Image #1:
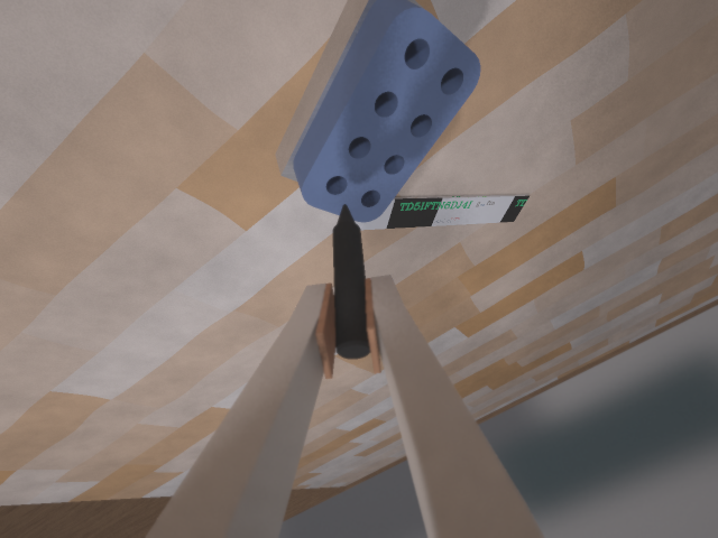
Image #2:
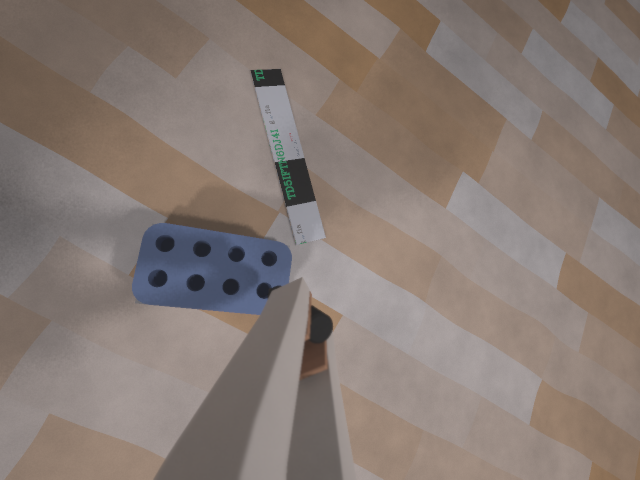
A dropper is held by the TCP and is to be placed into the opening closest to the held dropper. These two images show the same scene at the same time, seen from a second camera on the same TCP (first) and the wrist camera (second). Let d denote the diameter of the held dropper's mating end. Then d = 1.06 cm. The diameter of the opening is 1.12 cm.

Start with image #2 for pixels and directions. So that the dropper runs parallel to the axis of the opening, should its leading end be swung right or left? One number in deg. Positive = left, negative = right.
-8
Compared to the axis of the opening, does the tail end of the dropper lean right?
yes
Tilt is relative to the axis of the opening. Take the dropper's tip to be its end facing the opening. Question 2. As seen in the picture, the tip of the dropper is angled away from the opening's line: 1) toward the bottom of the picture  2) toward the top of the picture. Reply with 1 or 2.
2
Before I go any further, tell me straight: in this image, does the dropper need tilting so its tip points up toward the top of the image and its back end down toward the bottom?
No
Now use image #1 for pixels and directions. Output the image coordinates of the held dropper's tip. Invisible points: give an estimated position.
[344, 205]
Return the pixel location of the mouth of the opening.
[336, 185]
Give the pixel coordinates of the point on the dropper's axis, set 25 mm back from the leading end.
[347, 242]
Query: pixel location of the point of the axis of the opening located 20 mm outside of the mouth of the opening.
[347, 208]
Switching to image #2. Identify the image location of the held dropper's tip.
[269, 289]
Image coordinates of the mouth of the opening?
[264, 290]
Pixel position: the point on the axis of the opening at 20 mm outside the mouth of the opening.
[268, 291]
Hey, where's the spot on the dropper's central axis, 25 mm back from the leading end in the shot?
[281, 299]
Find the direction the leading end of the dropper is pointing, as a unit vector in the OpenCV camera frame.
[-0.42, -0.06, 0.91]
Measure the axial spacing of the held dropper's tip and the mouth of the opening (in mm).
15.3
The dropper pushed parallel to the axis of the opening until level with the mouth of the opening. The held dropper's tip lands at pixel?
[266, 289]
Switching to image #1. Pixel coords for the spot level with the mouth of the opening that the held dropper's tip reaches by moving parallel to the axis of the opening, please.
[337, 188]
